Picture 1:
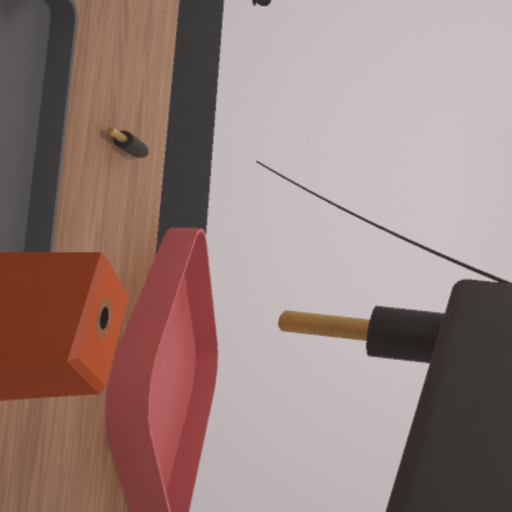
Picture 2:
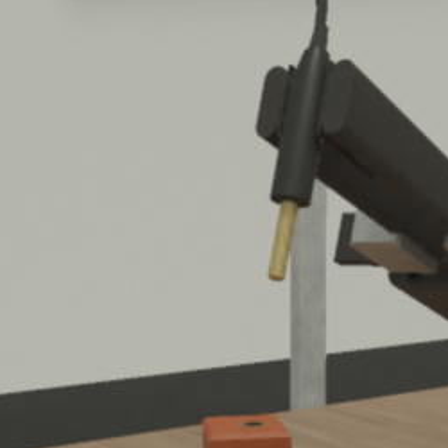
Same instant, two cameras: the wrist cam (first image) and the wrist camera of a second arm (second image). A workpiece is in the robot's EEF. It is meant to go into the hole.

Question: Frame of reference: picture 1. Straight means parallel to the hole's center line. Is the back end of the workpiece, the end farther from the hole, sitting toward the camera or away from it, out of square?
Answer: Toward the camera
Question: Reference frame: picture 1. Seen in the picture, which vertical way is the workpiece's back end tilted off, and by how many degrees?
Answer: Down, 8°
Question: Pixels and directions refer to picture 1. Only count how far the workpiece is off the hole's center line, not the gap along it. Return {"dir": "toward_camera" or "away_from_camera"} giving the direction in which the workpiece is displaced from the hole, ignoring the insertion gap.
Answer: {"dir": "toward_camera"}
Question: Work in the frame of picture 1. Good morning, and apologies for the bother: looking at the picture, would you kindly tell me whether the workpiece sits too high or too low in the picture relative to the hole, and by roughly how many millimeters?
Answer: Too low, by 2 mm
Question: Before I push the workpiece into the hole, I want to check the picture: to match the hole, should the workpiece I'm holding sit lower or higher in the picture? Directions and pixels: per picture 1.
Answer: higher
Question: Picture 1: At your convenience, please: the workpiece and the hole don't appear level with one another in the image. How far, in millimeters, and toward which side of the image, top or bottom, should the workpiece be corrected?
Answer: Toward the top, 2 mm
